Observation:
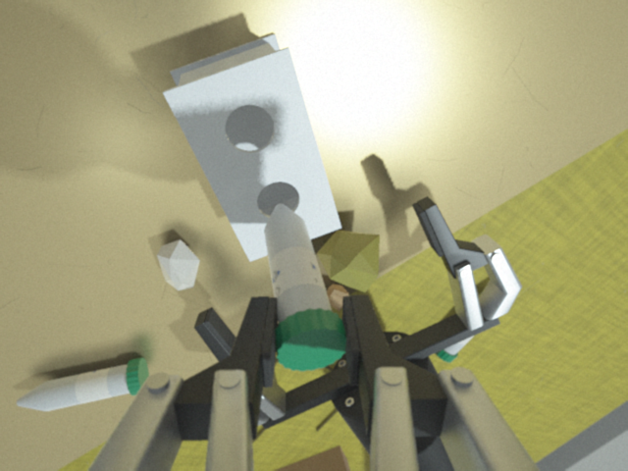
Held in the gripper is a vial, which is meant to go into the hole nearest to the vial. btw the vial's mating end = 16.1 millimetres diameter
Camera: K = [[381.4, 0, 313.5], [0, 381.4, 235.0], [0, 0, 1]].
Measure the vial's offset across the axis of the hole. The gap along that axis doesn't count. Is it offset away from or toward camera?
Away

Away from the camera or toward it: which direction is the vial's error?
Away from the camera.

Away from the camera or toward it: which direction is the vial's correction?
Toward the camera.

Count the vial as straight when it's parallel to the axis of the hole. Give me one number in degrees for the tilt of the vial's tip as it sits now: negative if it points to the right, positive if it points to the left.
-2°

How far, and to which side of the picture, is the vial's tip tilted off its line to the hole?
2° to the right

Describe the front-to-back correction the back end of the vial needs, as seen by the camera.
Leaning toward the camera
